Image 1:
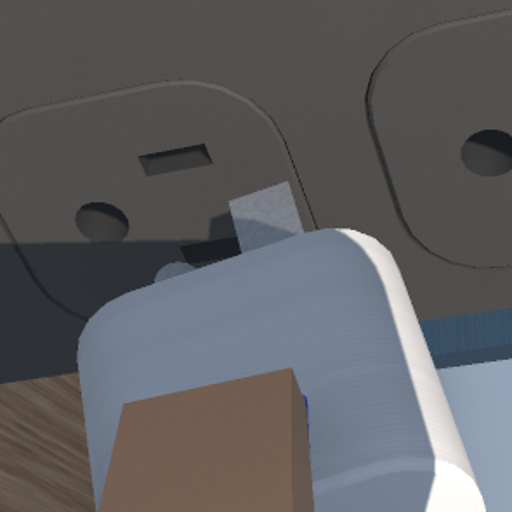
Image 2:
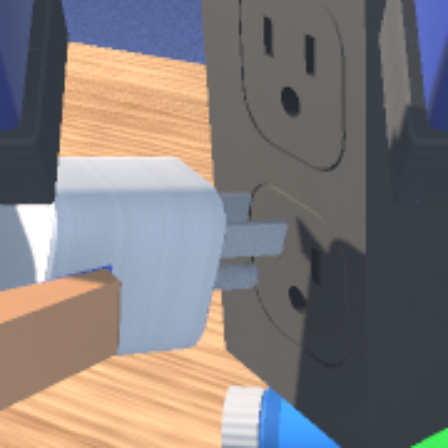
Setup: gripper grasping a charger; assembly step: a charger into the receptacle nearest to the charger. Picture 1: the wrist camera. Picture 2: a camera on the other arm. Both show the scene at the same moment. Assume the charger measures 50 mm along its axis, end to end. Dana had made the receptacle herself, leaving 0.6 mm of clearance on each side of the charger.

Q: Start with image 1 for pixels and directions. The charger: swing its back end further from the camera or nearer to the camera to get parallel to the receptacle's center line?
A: Further
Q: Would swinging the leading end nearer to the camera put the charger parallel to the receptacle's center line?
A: Yes
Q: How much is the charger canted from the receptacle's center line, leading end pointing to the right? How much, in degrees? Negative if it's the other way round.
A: -13
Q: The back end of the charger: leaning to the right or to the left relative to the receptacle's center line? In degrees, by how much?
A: Right, 13°
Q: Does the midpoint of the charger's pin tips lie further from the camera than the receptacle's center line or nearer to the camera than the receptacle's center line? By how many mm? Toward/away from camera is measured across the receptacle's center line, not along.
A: Nearer, 4 mm
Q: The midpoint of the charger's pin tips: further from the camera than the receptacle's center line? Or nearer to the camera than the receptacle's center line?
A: Nearer
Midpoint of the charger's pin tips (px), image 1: [230, 260]
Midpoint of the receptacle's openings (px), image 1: [151, 214]
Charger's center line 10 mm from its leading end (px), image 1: [244, 318]
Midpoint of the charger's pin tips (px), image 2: [259, 247]
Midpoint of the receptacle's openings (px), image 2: [296, 275]
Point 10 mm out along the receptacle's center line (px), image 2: [255, 292]
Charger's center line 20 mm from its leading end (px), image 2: [168, 251]
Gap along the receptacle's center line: 9 mm
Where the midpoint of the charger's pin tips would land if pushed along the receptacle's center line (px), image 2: [297, 232]
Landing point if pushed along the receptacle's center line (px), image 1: [239, 203]
